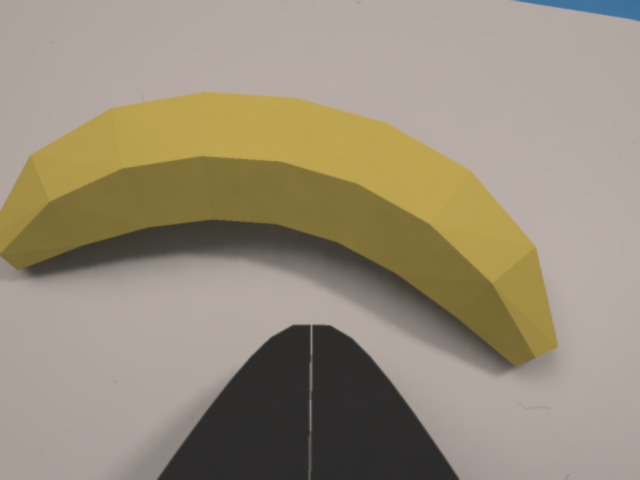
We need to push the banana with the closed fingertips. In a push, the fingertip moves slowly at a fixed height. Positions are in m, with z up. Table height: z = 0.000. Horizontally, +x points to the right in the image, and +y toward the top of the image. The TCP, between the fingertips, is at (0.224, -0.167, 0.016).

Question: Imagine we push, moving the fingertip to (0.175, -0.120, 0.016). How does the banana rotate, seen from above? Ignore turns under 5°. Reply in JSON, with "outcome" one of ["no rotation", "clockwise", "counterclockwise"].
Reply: {"outcome": "clockwise"}

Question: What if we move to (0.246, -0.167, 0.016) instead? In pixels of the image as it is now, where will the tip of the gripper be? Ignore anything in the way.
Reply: (409, 356)

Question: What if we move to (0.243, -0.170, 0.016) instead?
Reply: (396, 370)

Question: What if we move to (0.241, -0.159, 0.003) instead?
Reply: (379, 335)
